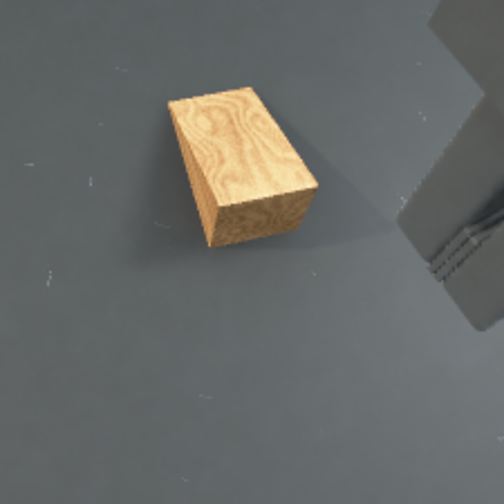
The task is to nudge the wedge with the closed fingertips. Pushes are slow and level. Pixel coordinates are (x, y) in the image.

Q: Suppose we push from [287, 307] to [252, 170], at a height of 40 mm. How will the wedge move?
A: It slides along with almost no turn.
